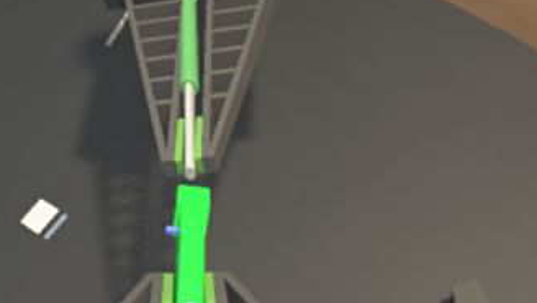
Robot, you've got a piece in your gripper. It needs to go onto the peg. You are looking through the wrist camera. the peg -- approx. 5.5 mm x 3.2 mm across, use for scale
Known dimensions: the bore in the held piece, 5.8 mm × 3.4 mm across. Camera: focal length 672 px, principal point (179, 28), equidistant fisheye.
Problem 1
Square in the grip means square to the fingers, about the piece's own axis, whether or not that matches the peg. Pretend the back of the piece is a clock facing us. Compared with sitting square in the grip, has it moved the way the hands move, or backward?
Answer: It has moved the way the hands move, 8°.

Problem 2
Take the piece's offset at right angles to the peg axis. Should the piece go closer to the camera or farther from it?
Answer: Closer

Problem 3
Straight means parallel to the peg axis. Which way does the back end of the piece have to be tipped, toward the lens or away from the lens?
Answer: Away from the lens

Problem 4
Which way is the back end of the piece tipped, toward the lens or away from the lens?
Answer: Toward the lens

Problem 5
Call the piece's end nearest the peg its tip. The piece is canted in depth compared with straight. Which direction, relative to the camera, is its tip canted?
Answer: Away from the camera

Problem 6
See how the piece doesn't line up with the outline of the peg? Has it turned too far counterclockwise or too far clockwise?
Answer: clockwise
